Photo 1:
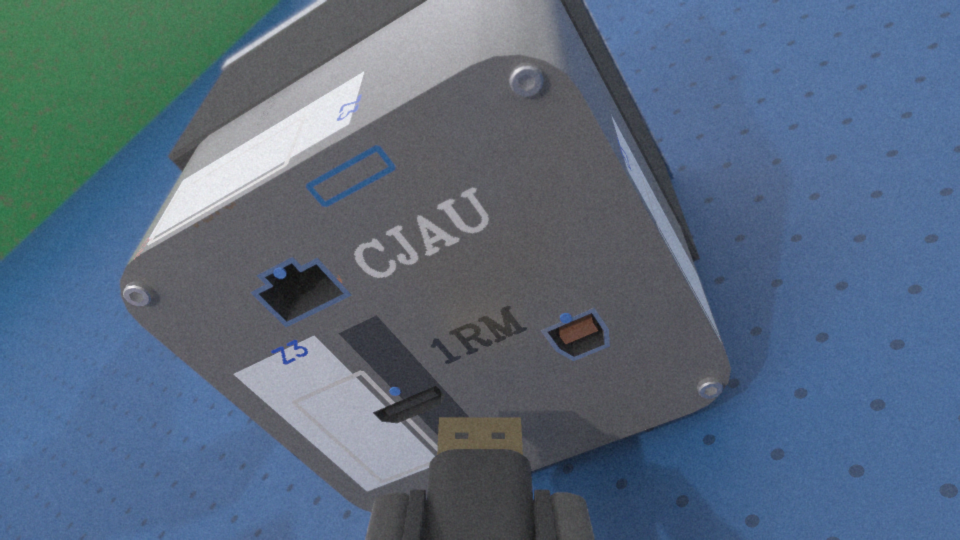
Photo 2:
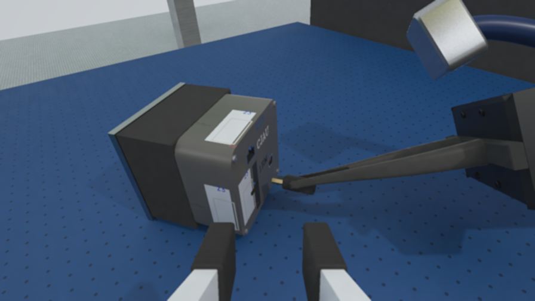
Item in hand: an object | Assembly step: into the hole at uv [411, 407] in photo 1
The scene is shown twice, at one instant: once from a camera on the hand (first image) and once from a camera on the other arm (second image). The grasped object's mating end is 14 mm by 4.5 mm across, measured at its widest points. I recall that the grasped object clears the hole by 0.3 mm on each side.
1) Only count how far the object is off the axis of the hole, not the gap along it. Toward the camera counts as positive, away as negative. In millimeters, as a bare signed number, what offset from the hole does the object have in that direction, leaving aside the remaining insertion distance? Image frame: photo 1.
8.2
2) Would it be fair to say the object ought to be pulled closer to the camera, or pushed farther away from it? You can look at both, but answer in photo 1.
pushed
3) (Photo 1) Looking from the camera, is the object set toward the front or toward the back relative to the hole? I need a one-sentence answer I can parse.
It is set toward the front.
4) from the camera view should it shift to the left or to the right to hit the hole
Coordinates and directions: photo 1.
to the left
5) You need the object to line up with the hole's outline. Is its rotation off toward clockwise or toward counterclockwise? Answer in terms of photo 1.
It's off toward clockwise.
